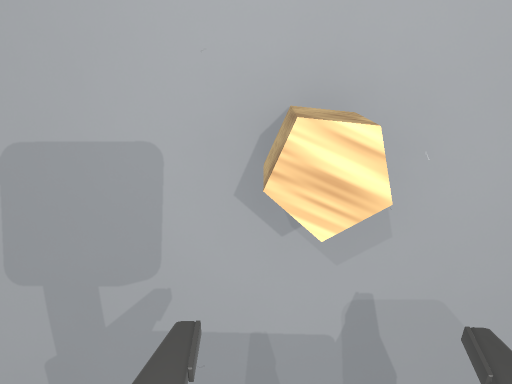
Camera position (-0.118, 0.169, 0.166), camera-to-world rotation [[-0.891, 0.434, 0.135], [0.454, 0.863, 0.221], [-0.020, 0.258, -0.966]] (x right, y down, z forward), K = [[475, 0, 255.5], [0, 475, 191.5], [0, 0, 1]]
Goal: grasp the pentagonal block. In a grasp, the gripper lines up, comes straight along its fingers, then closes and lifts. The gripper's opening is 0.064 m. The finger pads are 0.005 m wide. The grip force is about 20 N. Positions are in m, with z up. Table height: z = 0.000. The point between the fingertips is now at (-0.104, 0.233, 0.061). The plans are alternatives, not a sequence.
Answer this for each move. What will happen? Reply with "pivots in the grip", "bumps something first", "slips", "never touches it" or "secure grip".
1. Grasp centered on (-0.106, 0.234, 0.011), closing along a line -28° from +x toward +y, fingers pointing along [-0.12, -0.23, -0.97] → never touches it
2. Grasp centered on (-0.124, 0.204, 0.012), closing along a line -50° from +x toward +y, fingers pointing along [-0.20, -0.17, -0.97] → secure grip
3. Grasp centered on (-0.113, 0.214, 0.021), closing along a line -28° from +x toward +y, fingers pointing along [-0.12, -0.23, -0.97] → slips
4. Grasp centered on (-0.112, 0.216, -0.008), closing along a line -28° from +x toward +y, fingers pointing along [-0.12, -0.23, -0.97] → bumps something first
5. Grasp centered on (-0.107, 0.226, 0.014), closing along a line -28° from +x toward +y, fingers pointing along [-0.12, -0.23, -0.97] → never touches it
